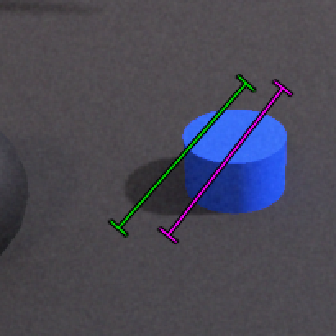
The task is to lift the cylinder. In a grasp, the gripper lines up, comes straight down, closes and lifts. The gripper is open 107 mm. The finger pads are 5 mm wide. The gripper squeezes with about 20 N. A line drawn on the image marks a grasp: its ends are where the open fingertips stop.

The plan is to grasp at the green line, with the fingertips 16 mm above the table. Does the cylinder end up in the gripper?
No.
